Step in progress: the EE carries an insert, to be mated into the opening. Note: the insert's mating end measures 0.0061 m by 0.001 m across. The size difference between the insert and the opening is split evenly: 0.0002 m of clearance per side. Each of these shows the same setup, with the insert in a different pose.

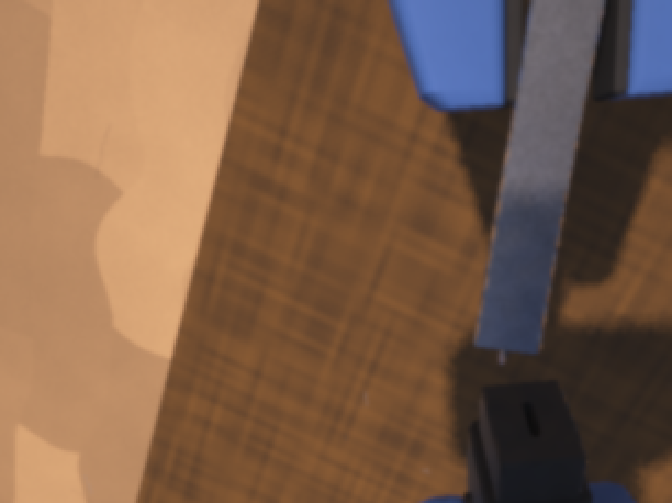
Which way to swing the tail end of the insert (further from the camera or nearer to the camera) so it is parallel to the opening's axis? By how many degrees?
6.7° further

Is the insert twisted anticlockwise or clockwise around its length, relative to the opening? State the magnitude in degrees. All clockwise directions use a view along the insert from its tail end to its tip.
13.4° clockwise
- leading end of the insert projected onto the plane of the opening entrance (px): [499, 417]

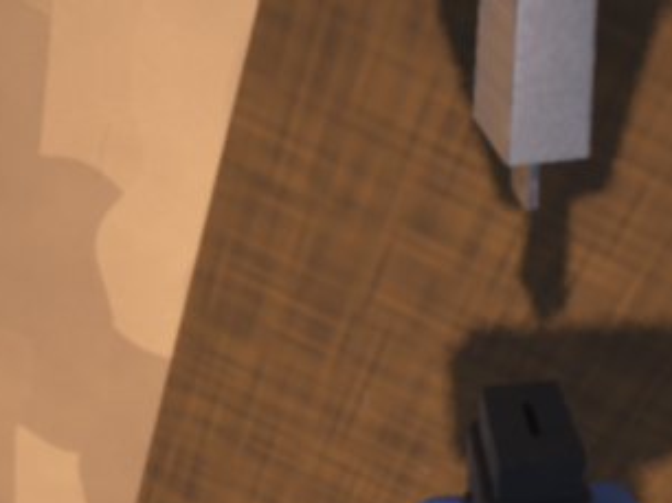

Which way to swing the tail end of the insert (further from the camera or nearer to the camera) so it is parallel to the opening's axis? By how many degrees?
2.2° nearer

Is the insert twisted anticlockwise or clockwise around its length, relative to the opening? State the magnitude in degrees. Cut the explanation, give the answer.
3.3° anticlockwise

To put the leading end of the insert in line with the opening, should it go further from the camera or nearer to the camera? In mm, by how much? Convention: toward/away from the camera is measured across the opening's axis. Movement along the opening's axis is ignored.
3.4 mm further
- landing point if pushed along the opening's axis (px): [505, 435]

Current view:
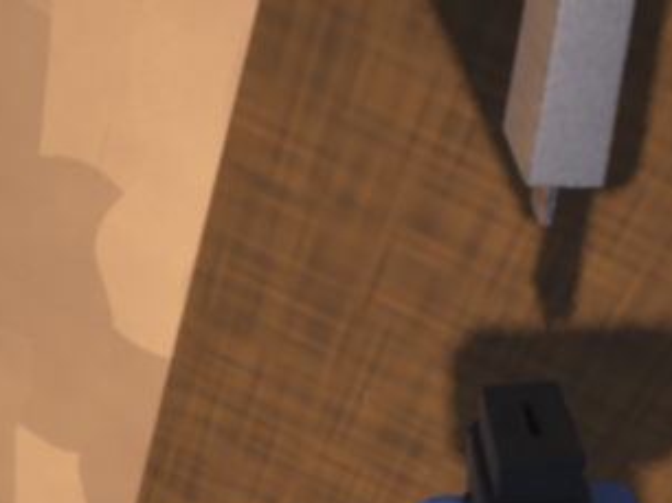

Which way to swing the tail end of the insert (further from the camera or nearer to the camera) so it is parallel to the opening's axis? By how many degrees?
1.0° nearer

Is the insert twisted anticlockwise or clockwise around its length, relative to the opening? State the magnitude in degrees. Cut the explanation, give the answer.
1.4° clockwise
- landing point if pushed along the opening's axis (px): [521, 419]

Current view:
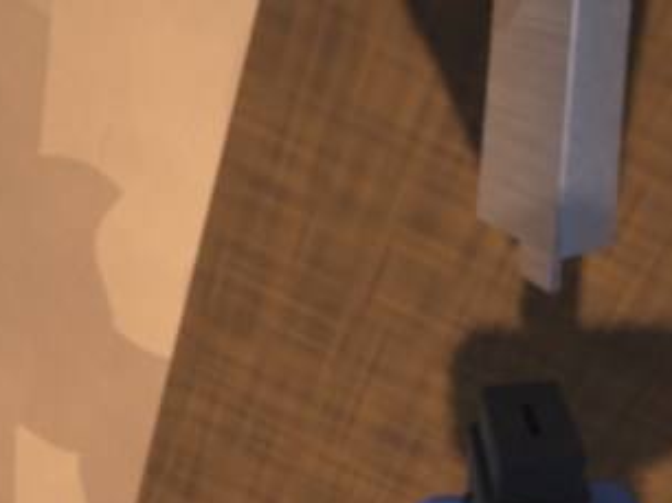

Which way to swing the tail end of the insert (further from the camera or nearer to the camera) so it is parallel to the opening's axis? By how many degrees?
4.7° nearer

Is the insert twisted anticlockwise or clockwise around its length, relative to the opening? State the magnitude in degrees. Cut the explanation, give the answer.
23.0° anticlockwise

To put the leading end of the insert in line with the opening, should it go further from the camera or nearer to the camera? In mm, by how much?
1.6 mm further
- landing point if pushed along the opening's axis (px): [523, 427]

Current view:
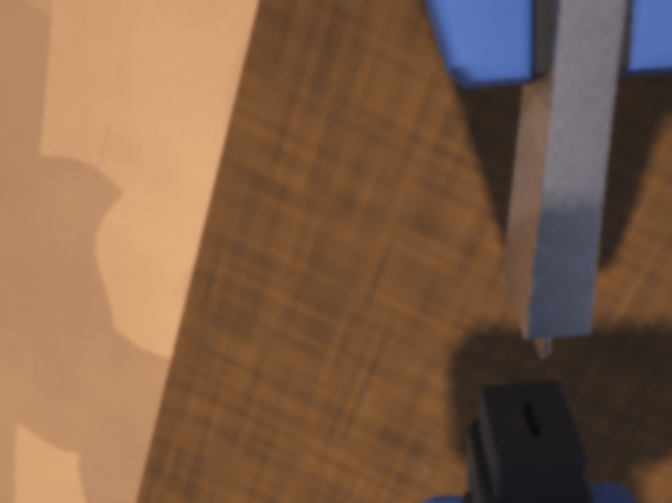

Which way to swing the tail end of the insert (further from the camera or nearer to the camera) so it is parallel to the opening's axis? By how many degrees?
0.0°

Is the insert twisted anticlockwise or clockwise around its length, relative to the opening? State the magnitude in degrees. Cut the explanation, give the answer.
0.0°

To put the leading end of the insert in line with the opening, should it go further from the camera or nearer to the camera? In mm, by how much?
0.0 mm
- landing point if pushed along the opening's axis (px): [531, 419]

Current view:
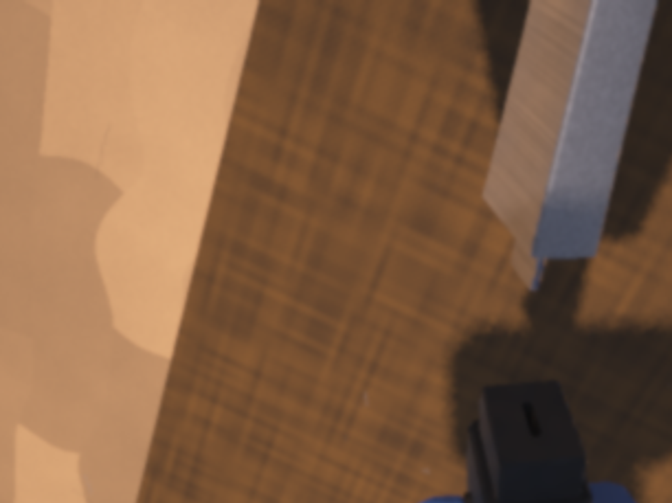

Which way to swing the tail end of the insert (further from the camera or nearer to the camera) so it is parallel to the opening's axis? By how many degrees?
3.5° nearer

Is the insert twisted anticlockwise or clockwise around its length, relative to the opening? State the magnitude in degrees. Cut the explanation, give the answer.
10.2° anticlockwise

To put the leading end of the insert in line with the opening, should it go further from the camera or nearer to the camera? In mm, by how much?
1.0 mm further
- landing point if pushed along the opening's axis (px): [512, 423]

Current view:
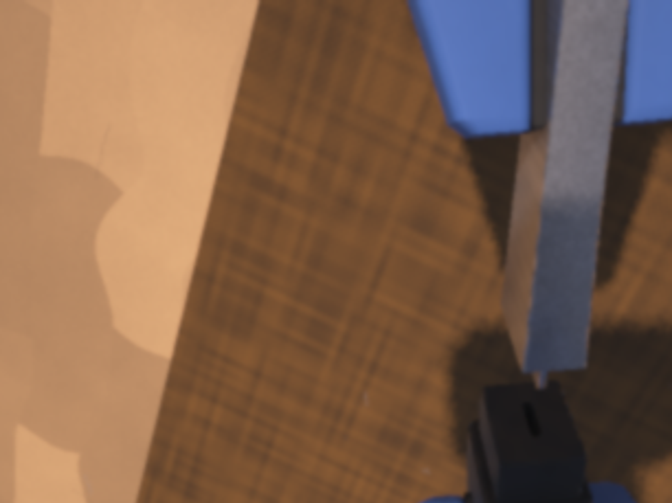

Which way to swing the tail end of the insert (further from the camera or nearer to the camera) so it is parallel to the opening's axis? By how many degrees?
0.3° further

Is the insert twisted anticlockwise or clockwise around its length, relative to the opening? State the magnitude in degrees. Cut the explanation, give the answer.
0.0°

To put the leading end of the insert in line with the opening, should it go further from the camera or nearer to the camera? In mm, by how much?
0.1 mm further

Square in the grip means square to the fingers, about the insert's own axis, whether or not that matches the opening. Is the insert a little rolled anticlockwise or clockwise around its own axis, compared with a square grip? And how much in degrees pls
1.1° clockwise
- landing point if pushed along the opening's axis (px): [531, 419]

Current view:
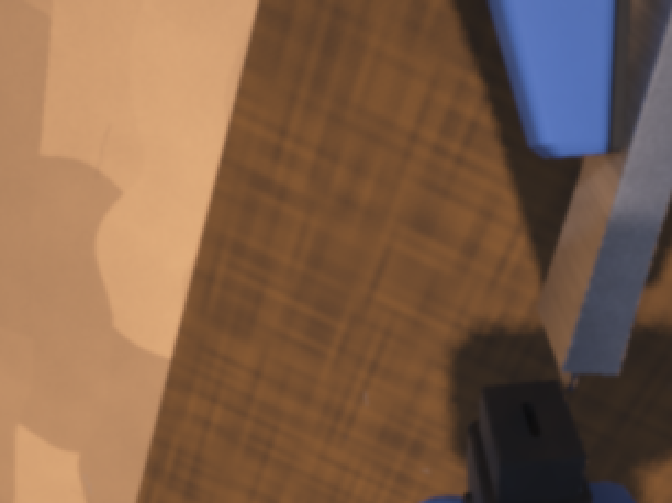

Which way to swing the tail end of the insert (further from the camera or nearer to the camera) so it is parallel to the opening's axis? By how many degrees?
2.1° nearer

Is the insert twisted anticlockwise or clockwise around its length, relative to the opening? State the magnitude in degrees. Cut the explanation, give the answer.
0.1° anticlockwise

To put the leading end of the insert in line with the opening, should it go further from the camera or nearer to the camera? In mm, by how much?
4.5 mm nearer

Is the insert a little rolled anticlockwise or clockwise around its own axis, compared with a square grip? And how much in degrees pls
0.0°
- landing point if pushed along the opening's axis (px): [561, 398]
